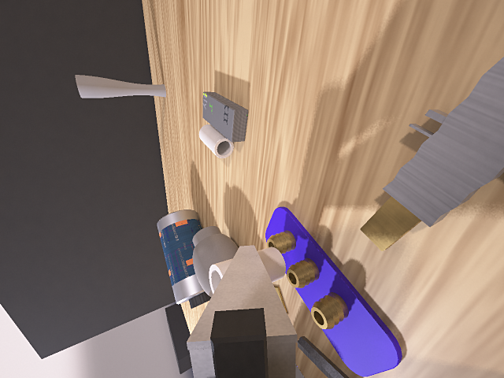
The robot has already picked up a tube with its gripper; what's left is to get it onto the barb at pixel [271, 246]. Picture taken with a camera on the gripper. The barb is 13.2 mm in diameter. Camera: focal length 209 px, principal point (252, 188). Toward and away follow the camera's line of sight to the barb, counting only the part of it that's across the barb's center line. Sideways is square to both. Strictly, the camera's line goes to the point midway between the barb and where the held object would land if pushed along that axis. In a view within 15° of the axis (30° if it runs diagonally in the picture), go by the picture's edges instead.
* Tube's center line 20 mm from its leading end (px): (247, 272)
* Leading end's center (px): (275, 262)
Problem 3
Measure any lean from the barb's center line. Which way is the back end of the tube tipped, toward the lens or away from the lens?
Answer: Toward the lens
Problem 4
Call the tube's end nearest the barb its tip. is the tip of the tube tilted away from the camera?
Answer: yes
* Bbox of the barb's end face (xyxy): [266, 238, 276, 255]
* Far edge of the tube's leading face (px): (266, 265)
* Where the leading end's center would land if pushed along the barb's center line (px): (276, 261)
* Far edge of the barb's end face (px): (267, 248)
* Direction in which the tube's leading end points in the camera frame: [0.81, -0.07, 0.58]
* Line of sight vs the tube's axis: 53°
